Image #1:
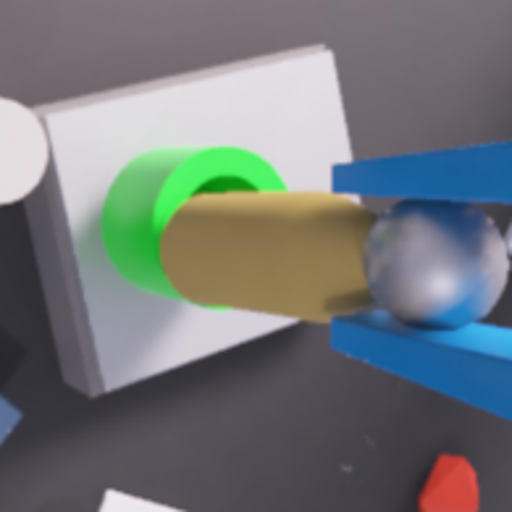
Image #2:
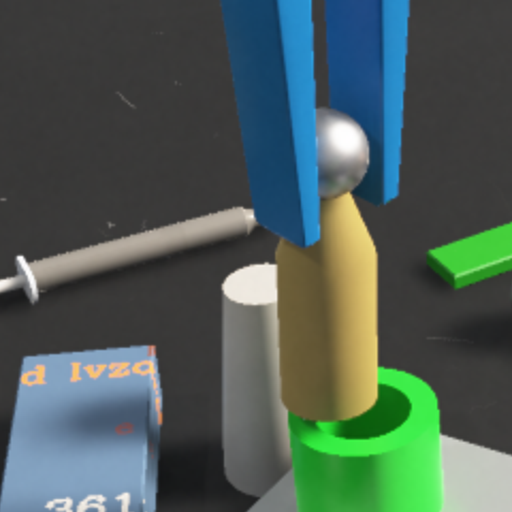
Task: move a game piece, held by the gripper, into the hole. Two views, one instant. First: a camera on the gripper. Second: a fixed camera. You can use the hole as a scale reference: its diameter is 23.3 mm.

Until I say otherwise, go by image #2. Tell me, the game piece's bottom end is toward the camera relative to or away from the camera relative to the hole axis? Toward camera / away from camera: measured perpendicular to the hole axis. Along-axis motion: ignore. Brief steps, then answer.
Image #2: leading end at [329, 395], hole at [362, 410]
Image #1: leading end at [207, 249], hole at [226, 228]
Let g be the gap along the axis, d the offset away from image #2's camera, and s the offset to the right in image #2
s ≈ -7.5 mm
In image #2 it looks 4.3 mm out along the axis: 0.82 g + 0.58 d = 4.3
In image #1 it looks -3.5 mm out along the axis: 0.52 g - 0.72 d + 0.46 s = -3.5
Solving: g = 3.4 mm, d = 2.6 mm
So: Away

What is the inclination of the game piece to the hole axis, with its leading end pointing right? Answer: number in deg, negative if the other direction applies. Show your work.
Leading end at [329, 395]
50 mm back along its center line: [324, 211]
If it were straight, that would be at [311, 213]
The difference has a component of 13.5 px right
At about 4.44 px/mm, that's 13.5 / 4.44 = 3.0 mm
Its tail end leans asin(3.0 / 50) = 3° that way, so its leading end points left
So: -3

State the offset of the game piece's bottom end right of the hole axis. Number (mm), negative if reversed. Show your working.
Leading end at [329, 395], hole at [362, 410]
Gap along the axis ≈ 3.5 mm
Pushed straight in, it lands at [330, 407]
Its miss has a component of 31.7 px left
Scale that way ≈ 4.23 px/mm
Offset = 31.7 / 4.23 = 7.5 mm
So: -7.5
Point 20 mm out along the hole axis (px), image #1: [279, 234]
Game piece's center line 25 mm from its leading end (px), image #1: [277, 253]
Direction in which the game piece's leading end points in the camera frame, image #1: [-0.45, 0.06, 0.89]
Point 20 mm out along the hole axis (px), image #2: [356, 340]
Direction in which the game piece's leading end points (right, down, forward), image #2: [-0.02, 0.89, 0.45]
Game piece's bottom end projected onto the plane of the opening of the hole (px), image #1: [199, 247]

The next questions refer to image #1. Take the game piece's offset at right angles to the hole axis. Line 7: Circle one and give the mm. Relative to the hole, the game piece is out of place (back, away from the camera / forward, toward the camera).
Forward, toward the camera, 6.1 mm

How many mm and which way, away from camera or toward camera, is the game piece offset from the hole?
6.1 mm toward the camera.
